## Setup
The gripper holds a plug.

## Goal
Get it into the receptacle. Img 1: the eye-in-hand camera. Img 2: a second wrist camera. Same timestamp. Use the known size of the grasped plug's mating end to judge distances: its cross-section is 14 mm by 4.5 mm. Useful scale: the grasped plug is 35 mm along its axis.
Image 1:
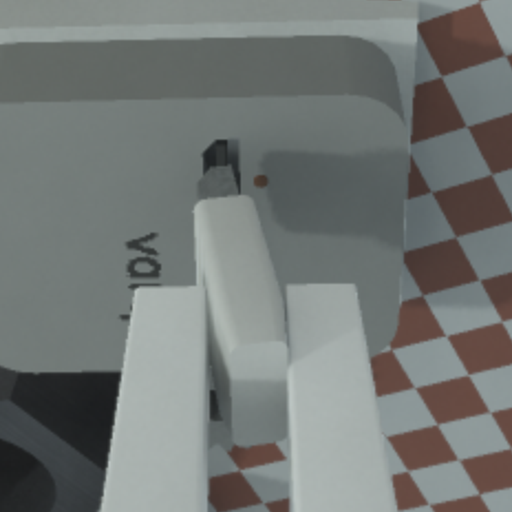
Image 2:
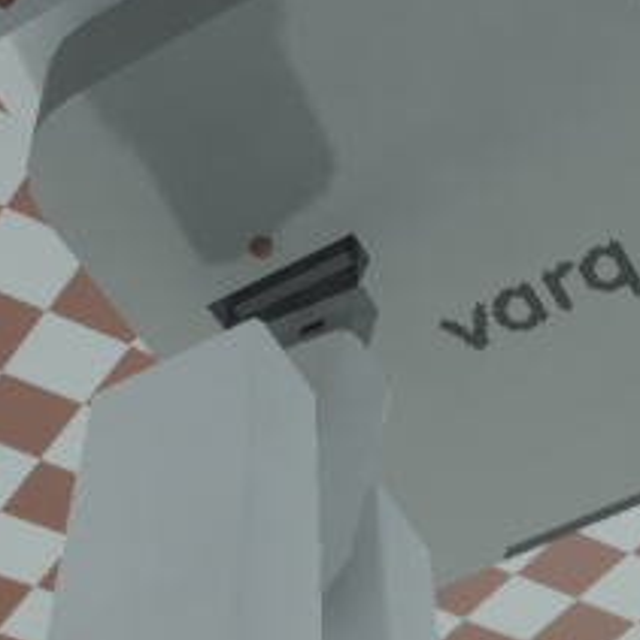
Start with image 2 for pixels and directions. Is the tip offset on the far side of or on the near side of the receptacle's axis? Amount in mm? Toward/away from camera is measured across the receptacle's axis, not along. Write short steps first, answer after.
Image 2: tip at (302, 333), receptacle at (293, 290)
Image 1: tip at (215, 211), receptacle at (221, 181)
Let g be the gap along the axis, d the offset away from image 2's camera, and s the offset to the right in image 2
s ≈ 0.7 mm
In image 2 it looks 3.6 mm out along the axis: 0.57 g + 0.82 d = 3.6
In image 1 it looks 3.9 mm out along the axis: 0.65 g - 0.35 d + 0.67 s = 3.9
Solving: g = 5.6 mm, d = 0.5 mm
Final answer: far side, 0.5 mm
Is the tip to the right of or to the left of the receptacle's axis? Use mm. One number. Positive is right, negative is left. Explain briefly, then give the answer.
Tip at (302, 333), receptacle at (293, 290)
Gap along the axis ≈ 5.6 mm
Pushed straight in, it lands at (302, 295)
Its miss has a component of 8.7 px right
Scale that way ≈ 11.7 px/mm
Offset = 8.7 / 11.7 = 0.7 mm
Final answer: 0.7
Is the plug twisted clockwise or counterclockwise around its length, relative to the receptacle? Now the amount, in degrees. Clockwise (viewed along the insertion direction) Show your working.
Across its tip, its midline runs from (289, 312) to (315, 354)
Matched to the receptacle, that would run from (289, 312) to (316, 354)
So it's rolled about 1° clockwise
Final answer: clockwise, 1 degree
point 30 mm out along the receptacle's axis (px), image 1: (220, 352)
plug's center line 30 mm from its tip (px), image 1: (252, 362)
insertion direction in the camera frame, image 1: [-0.02, -0.52, 0.85]
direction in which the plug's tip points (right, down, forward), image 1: [-0.16, -0.39, 0.90]
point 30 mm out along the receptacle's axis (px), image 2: (296, 525)
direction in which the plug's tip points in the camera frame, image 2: [0.21, -0.54, 0.81]
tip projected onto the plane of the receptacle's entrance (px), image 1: (215, 183)
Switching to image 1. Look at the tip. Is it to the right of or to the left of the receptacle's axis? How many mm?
left, 0.8 mm
